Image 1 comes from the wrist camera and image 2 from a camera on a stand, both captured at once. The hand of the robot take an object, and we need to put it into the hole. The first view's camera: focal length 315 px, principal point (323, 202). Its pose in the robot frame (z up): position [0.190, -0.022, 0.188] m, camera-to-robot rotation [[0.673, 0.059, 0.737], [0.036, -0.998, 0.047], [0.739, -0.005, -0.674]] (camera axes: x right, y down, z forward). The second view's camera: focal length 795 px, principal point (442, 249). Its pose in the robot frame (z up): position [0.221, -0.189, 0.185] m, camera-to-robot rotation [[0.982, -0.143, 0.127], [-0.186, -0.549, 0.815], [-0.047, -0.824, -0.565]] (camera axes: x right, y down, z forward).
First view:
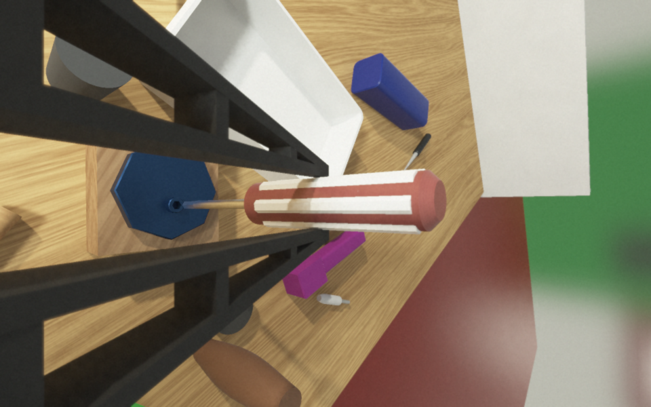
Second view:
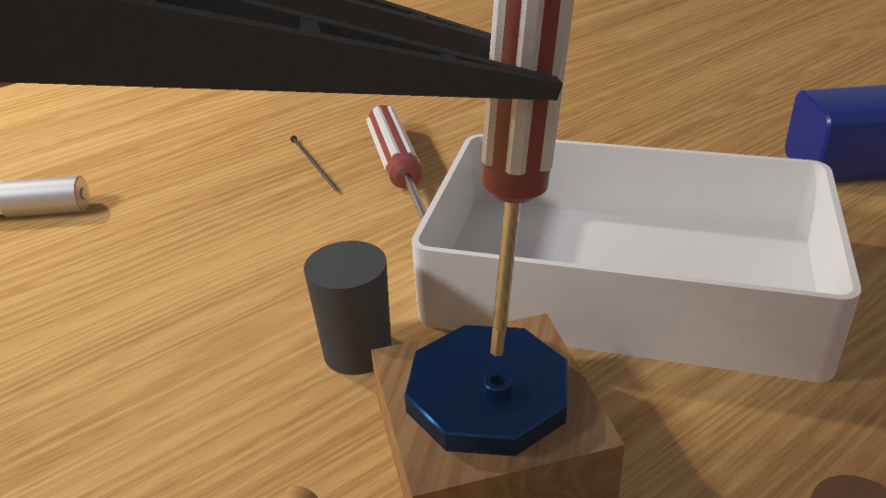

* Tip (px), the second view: (496, 352)
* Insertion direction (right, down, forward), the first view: [-0.74, 0.01, 0.67]
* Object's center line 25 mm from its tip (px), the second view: (504, 283)
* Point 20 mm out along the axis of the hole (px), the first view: (193, 205)
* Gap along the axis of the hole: 11.1 mm

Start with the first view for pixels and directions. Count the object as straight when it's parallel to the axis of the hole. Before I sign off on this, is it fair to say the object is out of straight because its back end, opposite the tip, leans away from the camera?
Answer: Yes

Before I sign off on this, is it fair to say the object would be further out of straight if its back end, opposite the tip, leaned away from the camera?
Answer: Yes
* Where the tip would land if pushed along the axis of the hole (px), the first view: (176, 205)
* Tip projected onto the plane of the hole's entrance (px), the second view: (497, 380)
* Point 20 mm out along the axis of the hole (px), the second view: (496, 329)
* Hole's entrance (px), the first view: (176, 205)
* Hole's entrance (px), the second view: (497, 380)

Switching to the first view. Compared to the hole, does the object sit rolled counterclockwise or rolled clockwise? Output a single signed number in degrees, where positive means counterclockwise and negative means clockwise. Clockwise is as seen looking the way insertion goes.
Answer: -1
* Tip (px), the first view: (186, 205)

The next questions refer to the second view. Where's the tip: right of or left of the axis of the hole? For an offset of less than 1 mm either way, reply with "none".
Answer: none
